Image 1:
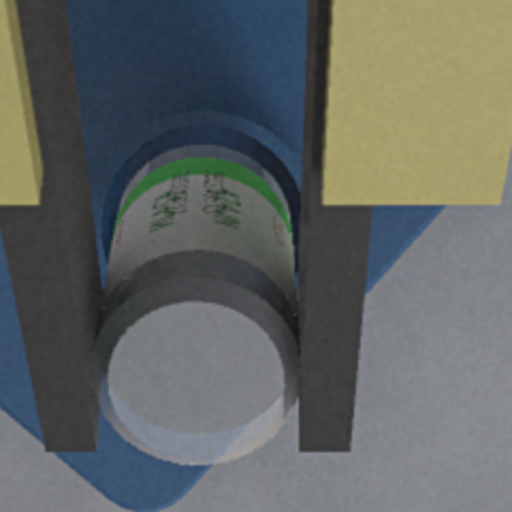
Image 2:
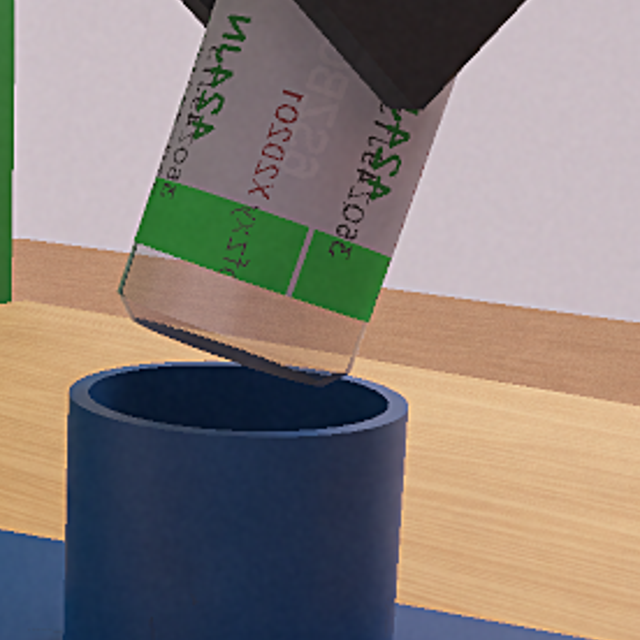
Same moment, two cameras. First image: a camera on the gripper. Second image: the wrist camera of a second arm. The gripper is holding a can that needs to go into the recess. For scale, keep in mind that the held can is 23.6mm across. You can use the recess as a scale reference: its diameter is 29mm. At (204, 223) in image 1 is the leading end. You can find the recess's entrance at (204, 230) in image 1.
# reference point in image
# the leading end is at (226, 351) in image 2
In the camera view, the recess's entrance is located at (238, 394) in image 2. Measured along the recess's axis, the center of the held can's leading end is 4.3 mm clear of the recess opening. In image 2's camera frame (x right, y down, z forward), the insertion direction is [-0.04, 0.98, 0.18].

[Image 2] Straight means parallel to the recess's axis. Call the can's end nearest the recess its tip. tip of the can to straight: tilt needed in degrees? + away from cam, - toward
+7°
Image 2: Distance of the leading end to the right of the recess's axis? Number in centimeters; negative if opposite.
-0.13
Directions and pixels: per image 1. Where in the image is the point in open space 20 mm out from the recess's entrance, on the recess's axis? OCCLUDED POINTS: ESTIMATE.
(199, 241)
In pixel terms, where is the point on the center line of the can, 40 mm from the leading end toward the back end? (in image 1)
(197, 353)
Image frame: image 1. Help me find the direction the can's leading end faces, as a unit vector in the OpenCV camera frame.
[-0.01, -0.52, 0.85]
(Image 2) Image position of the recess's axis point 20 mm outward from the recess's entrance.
(247, 187)
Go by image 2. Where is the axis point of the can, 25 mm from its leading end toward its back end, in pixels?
(313, 102)
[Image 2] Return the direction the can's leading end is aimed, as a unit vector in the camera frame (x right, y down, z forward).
[-0.33, 0.94, 0.07]
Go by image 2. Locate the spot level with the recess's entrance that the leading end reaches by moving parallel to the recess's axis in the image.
(225, 394)
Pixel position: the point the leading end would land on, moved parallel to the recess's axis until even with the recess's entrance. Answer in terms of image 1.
(205, 221)
